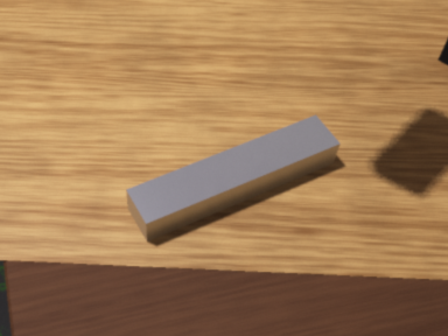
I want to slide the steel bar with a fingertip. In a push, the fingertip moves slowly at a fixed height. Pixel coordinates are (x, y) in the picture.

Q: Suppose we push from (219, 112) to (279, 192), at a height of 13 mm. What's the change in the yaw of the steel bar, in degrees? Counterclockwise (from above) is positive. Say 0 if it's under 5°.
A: -38
